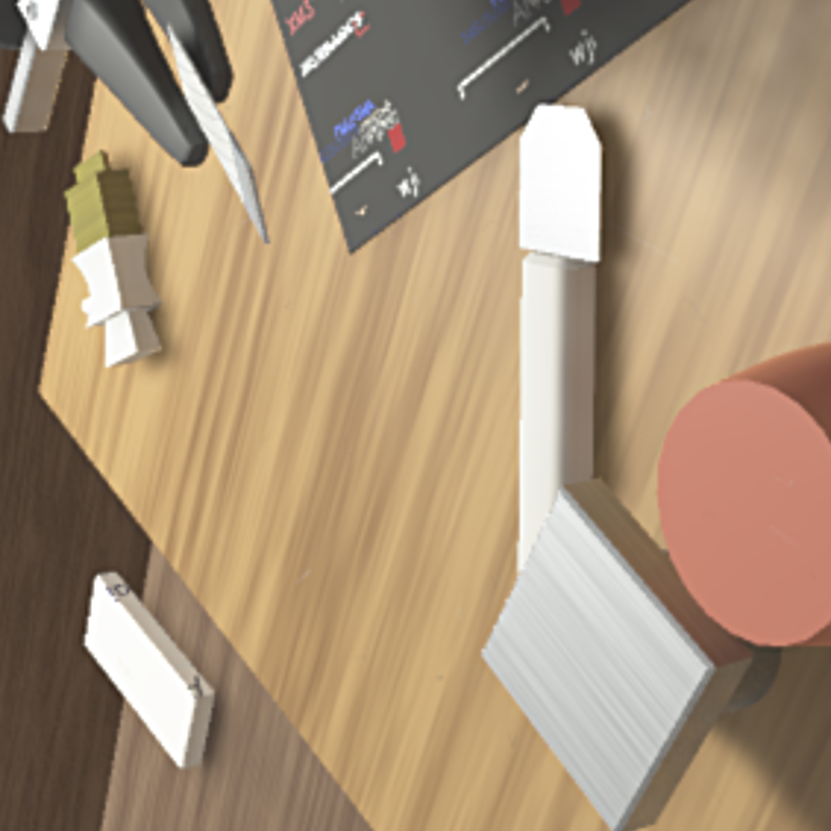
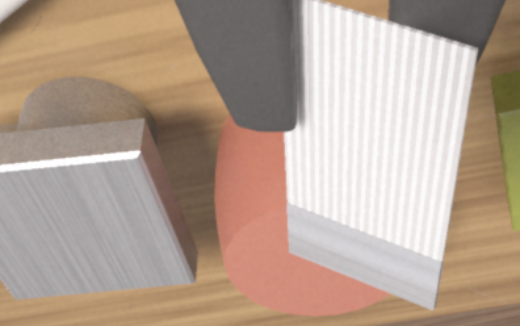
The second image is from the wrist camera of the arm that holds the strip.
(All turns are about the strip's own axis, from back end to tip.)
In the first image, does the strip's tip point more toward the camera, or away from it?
toward
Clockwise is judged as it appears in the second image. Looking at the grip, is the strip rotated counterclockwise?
no
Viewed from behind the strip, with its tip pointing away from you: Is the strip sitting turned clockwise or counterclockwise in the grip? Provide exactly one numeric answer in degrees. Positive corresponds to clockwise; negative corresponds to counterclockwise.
27
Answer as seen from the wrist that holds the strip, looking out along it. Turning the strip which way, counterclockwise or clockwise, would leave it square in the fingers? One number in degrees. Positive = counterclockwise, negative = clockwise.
27
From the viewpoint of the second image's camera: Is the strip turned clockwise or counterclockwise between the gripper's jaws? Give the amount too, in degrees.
clockwise, 27°
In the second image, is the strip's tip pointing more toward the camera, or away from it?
away
